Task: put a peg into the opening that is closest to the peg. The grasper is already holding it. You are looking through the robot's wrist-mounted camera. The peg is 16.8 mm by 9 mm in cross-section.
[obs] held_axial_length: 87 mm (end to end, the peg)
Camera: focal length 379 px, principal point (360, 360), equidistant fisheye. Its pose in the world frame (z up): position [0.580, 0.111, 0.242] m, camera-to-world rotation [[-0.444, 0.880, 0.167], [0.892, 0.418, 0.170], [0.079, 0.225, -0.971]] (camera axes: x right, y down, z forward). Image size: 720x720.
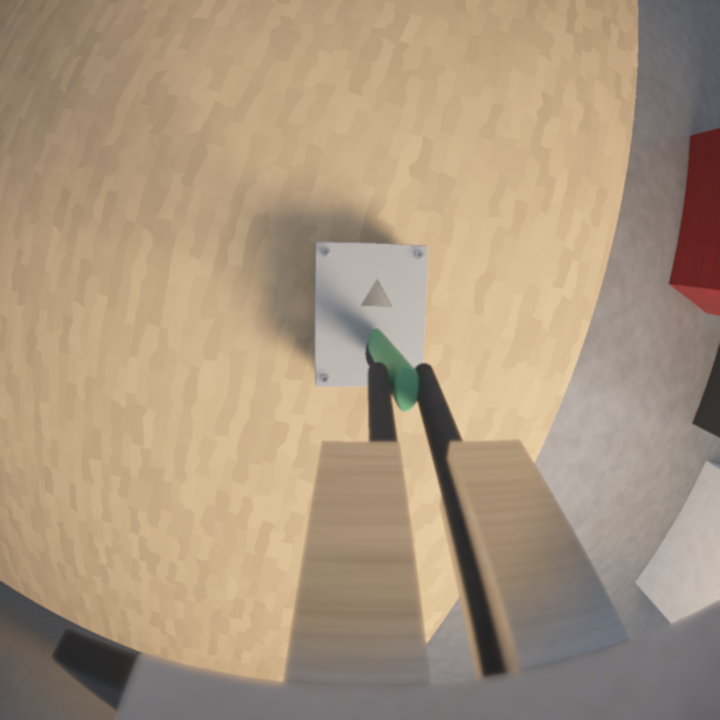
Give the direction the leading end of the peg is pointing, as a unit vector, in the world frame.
[0.00, 0.00, -1.00]
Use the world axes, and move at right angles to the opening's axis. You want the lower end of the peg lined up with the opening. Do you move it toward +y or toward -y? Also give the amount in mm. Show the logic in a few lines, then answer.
Move to the right ≈ -0.3 mm, along [-0.45, 0.90, 0.00]
Move toward the bottom of the picture ≈ 6.3 mm, along [0.90, 0.45, 0.00]
y: -0.3 × 0.9 + 6.3 × 0.45 = 2.6 mm
Final answer: +y, 2.6 mm
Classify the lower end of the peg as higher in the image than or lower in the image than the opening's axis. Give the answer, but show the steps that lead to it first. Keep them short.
Leading end at (376, 342), opening at (375, 353)
Gap along the axis ≈ 1.9 mm
Pushed straight in, it lands at (375, 342)
Its miss has a component of 10.9 px toward the top of the picture
Scale that way ≈ 1.73 px/mm
Offset = 10.9 / 1.73 = 6.3 mm
Final answer: Higher
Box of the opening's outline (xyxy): [365, 336, 385, 369]
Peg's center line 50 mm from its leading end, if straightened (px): (390, 363)
